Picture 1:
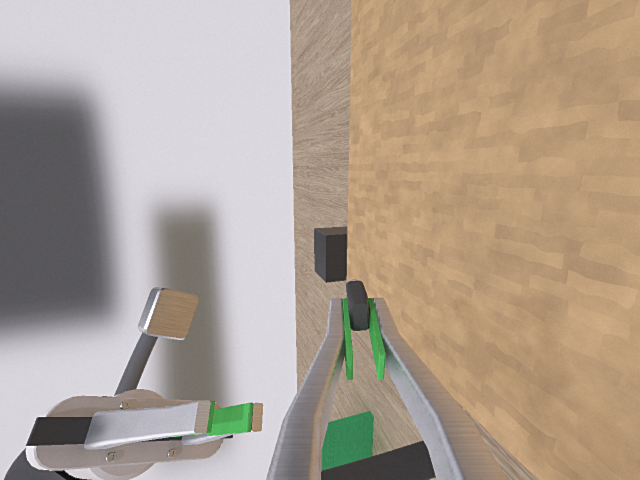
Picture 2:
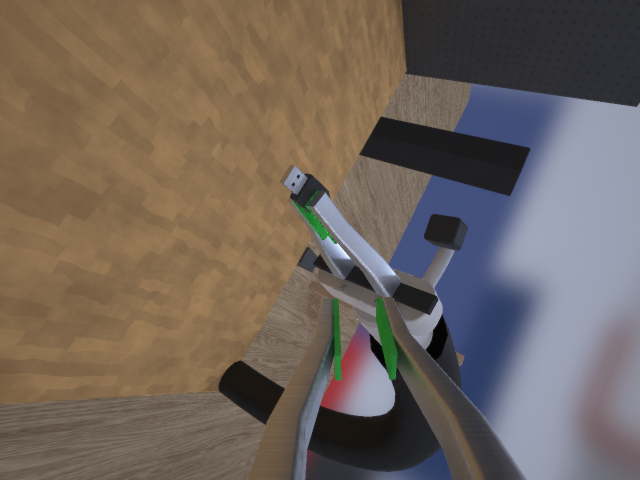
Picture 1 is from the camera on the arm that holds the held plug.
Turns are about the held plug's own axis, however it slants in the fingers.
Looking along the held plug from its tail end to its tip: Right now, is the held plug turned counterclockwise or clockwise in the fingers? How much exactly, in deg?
4° counterclockwise
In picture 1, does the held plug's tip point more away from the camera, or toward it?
away
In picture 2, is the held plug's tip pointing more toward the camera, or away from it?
toward
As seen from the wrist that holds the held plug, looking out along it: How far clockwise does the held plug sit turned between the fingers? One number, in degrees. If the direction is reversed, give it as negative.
-4
